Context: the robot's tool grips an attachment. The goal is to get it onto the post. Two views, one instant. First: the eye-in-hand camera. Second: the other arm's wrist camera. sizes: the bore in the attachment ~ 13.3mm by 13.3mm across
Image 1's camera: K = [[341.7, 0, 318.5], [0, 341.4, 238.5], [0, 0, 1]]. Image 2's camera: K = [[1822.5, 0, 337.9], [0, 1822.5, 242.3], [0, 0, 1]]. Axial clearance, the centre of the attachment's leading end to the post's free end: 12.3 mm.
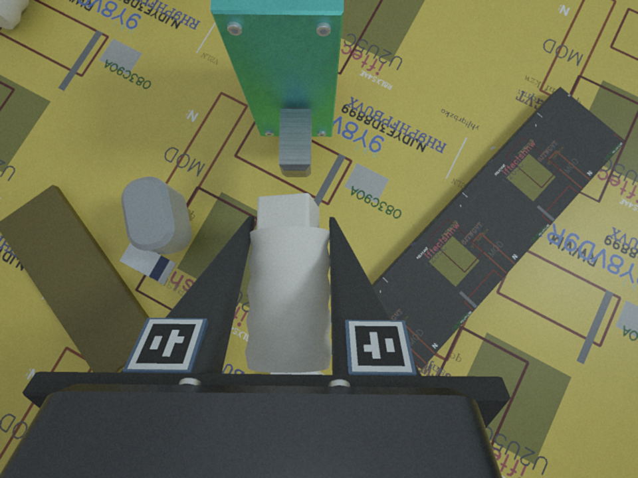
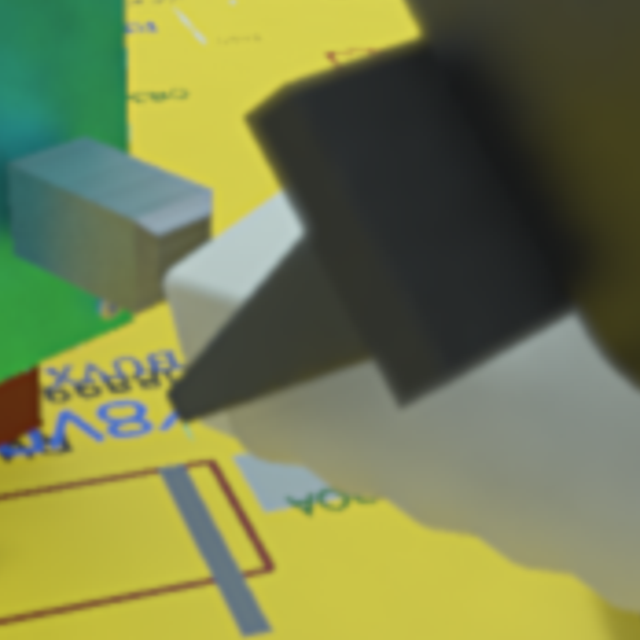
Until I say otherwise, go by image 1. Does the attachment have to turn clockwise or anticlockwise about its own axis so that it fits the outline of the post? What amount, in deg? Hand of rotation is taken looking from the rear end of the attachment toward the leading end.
clockwise, 12 degrees
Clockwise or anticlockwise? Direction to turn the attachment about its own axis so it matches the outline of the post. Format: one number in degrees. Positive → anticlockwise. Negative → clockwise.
-12
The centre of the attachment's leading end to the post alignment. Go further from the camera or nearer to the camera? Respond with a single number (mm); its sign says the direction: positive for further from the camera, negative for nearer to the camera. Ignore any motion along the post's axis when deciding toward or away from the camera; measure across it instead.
-1.7
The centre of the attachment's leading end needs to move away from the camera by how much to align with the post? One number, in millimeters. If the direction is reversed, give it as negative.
-1.7
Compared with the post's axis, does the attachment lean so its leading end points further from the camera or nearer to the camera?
further
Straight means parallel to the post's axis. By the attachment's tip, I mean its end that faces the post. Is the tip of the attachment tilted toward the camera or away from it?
away
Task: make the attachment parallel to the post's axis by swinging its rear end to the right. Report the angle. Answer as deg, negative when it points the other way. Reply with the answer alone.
-1
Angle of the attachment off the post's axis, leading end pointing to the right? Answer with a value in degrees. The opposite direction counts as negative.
-1
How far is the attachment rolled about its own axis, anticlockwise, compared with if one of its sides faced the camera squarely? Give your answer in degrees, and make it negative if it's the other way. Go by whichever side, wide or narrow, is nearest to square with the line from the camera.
17
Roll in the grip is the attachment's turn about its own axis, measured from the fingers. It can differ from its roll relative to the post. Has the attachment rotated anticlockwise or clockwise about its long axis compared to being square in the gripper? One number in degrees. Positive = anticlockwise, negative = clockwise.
12
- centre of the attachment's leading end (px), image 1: [289, 202]
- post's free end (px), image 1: [295, 173]
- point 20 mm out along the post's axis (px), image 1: [294, 219]
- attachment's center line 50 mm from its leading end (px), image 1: [288, 322]
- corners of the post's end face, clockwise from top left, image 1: [283, 170], [305, 170], [306, 177], [286, 177]
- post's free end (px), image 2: [185, 257]
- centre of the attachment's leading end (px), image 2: [243, 307]
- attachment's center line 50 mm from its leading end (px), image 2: [598, 429]
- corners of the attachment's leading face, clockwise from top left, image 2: [159, 276], [287, 185], [319, 335], [199, 430]
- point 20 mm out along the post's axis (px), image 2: [304, 310]
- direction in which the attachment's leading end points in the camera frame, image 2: [-0.75, -0.22, 0.62]
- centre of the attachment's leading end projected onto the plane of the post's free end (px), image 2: [172, 274]
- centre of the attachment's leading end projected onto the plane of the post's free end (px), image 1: [290, 175]
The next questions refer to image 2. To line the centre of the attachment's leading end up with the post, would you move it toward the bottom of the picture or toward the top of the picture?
up
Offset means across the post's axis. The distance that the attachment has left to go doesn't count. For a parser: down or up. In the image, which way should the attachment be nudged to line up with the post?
up
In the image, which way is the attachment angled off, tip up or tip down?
Tip down
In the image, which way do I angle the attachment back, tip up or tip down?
Tip up
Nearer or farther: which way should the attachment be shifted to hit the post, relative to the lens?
Farther
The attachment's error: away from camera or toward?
Toward the camera.
